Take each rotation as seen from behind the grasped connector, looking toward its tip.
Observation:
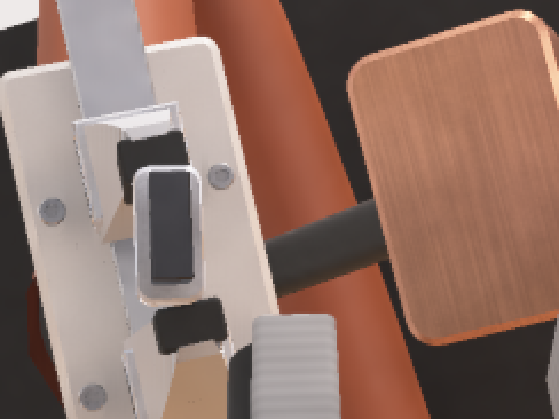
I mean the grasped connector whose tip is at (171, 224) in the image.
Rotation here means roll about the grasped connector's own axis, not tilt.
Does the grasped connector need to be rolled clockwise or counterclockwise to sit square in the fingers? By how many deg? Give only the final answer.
Clockwise, 10°
